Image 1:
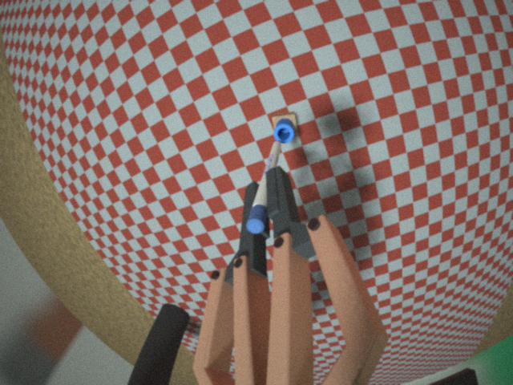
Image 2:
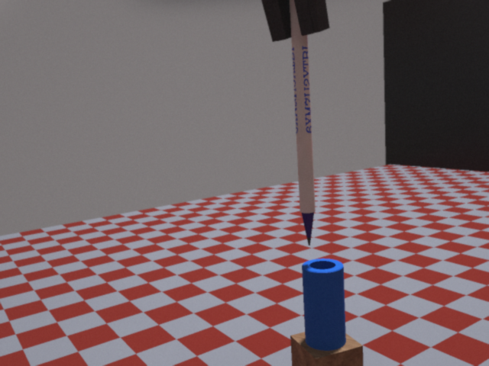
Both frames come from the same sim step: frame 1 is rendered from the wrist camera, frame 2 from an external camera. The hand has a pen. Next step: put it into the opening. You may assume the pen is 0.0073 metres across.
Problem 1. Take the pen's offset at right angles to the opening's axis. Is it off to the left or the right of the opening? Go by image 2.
left

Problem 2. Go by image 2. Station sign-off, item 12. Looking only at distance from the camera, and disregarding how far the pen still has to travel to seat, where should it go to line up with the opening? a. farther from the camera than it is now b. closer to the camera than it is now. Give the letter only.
b

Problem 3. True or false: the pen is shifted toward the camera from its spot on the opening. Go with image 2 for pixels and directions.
False

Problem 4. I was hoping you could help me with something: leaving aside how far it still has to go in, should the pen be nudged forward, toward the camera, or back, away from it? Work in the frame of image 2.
forward
